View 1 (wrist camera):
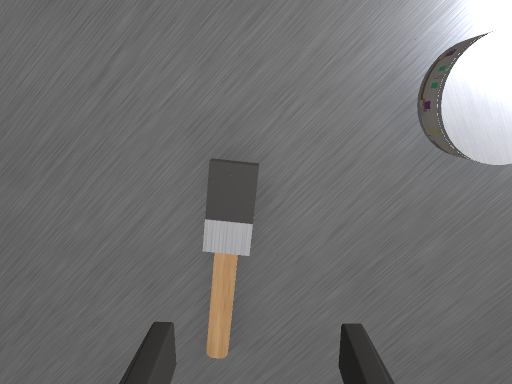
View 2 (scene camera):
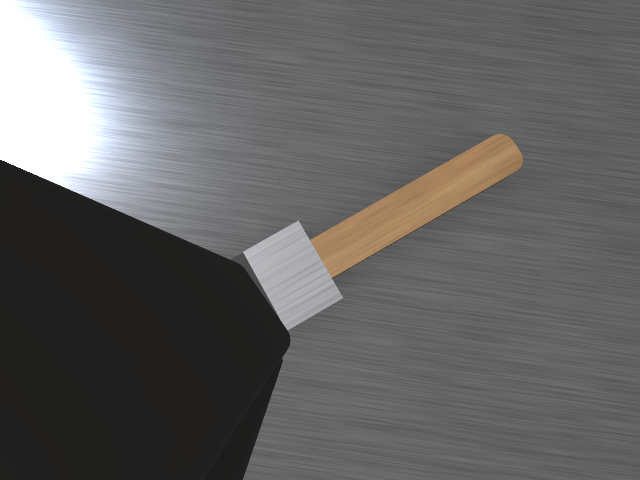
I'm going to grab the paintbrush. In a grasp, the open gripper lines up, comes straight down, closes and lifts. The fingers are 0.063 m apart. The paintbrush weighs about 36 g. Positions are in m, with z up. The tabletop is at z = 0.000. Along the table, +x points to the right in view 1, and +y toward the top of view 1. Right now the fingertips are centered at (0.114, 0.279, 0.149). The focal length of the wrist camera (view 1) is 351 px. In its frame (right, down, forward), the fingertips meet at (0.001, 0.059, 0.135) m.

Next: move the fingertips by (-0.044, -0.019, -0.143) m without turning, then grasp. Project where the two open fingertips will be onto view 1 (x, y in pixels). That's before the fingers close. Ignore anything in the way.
(162, 244) and (241, 245)

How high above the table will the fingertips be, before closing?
0.006 m

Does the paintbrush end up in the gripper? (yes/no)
no

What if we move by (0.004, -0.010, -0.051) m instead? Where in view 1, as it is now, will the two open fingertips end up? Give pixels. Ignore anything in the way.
(205, 297) and (324, 298)

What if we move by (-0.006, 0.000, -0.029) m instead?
(177, 302) and (313, 303)
